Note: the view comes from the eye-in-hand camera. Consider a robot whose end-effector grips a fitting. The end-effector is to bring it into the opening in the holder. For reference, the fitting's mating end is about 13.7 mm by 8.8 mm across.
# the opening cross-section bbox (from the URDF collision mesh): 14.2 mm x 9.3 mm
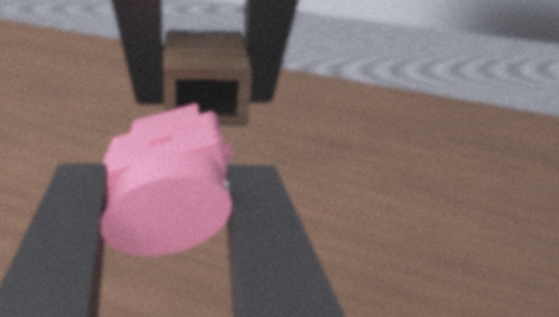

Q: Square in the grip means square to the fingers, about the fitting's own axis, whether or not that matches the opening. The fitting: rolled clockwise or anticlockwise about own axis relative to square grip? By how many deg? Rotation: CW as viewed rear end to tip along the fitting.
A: 16 deg anticlockwise
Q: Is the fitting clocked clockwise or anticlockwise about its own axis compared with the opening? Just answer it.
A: anticlockwise
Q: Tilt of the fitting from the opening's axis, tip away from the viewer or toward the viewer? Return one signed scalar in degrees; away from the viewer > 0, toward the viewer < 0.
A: 19
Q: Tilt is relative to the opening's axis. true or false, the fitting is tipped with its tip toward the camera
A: false
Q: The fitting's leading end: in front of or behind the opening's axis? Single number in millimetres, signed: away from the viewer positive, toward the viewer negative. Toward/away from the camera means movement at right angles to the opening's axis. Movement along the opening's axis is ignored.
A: 2.9
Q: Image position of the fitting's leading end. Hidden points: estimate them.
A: (170, 131)
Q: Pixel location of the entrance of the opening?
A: (206, 97)
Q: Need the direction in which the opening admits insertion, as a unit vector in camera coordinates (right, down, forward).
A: [0.01, -0.49, 0.87]
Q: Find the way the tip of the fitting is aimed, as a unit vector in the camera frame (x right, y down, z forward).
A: [0.02, -0.18, 0.98]
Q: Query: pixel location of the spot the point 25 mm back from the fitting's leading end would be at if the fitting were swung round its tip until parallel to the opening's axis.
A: (170, 196)
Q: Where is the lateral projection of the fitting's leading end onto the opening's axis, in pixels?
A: (208, 118)
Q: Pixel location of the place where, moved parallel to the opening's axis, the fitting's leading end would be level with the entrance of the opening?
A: (170, 110)
